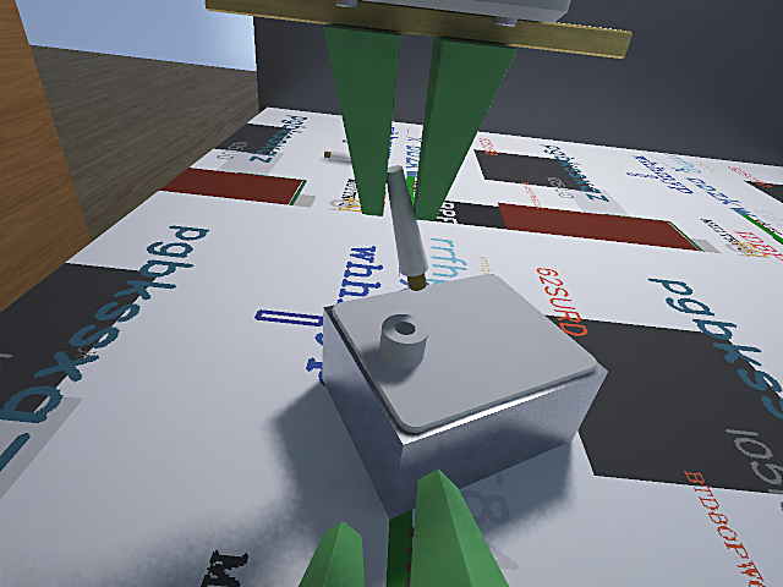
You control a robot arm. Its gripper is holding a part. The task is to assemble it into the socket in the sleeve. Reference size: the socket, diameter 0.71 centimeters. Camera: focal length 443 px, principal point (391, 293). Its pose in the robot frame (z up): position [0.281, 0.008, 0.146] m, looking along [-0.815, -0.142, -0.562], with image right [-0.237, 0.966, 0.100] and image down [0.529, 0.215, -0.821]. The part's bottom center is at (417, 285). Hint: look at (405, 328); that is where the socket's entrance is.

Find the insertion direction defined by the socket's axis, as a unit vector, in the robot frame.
[0.00, 0.00, -1.00]

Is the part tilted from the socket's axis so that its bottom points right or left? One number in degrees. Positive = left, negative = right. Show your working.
Bottom at (417, 285)
30 mm back along its center line: (402, 209)
If it were straight, that would be at (430, 207)
The difference has a component of 27.9 px left
At about 3.16 px/mm, that's 27.9 / 3.16 = 8.8 mm
Its top leans asin(8.8 / 30) = 17° that way, so its bottom points right
Final answer: -17

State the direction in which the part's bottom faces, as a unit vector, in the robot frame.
[-0.09, 0.29, -0.95]

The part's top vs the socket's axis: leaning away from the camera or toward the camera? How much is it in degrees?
Toward, 3 deg

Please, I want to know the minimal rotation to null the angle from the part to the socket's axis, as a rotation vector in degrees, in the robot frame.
[-17, -5, 0]

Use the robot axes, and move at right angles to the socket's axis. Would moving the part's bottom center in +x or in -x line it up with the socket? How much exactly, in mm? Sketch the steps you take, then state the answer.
Move right ≈ -2.1 mm, along [-0.11, 0.99, 0.00]
Move away from the camera ≈ -15.8 mm, along [-0.99, -0.11, 0.00]
x: -2.1 × -0.11 + -15.8 × -0.99 = 15.9 mm
Final answer: +x, 15.9 mm

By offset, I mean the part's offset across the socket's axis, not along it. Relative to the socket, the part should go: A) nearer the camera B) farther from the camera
A

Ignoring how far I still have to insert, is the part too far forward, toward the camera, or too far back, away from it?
It's too far back.

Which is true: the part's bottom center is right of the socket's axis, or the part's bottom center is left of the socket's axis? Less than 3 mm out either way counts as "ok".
ok

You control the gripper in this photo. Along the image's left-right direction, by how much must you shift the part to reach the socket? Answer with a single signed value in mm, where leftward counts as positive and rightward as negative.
+2.1 mm

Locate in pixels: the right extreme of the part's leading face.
(426, 285)

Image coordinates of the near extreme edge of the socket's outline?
(404, 334)

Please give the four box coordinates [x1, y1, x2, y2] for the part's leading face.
[409, 280, 426, 291]

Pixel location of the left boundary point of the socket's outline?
(394, 326)

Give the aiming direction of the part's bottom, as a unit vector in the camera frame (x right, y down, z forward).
[0.20, 0.80, 0.56]

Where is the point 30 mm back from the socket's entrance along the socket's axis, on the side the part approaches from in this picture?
(417, 249)

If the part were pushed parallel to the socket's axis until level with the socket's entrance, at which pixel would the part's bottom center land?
(415, 302)
